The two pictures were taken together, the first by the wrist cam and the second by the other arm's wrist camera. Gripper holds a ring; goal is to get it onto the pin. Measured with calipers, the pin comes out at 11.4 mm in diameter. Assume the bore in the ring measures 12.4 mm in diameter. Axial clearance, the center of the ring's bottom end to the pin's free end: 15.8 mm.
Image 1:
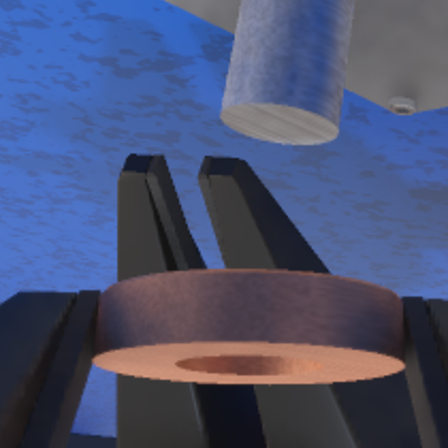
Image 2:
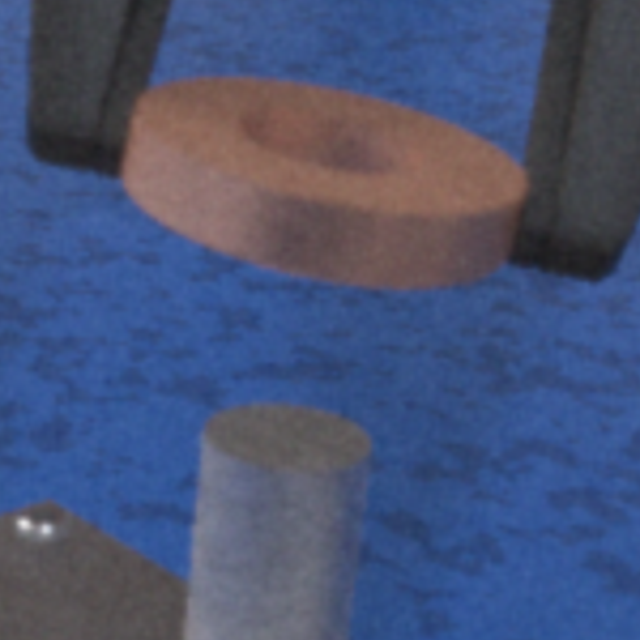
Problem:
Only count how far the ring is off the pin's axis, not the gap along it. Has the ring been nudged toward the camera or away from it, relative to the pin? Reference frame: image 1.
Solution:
Toward it
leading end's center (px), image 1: [252, 299]
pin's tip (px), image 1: [279, 124]
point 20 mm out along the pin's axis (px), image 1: [243, 355]
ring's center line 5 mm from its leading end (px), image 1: [249, 364]
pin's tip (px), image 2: [287, 436]
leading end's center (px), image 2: [312, 212]
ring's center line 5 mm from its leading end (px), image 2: [329, 142]
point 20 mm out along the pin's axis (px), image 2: [316, 159]
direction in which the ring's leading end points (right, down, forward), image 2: [-0.14, 0.90, 0.42]
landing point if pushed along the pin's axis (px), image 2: [289, 427]
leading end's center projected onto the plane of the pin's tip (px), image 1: [280, 119]
